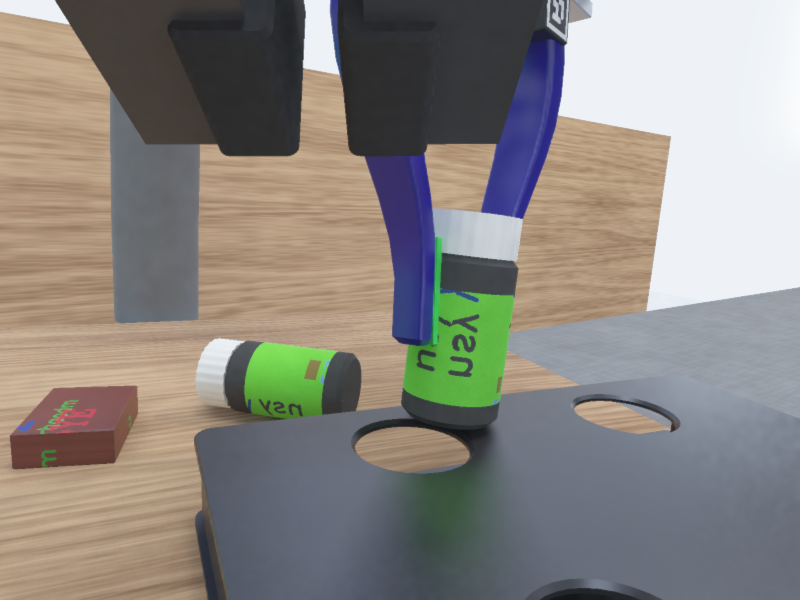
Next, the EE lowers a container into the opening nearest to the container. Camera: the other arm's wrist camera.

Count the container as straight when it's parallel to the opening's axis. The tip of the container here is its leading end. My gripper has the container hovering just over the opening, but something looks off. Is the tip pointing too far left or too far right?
Too far left.
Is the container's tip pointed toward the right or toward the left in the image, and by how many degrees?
Toward the left, 3°
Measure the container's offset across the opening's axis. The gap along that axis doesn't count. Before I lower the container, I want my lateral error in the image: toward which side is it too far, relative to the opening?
The right.
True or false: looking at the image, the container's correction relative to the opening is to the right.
False
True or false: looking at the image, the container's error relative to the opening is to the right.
True
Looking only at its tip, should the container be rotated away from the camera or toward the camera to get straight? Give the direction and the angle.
Away from the camera, 5°
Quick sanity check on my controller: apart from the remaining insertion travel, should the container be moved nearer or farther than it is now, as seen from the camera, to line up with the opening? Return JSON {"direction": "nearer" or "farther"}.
{"direction": "nearer"}
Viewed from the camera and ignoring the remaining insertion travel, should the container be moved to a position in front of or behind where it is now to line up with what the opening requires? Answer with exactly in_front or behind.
in_front
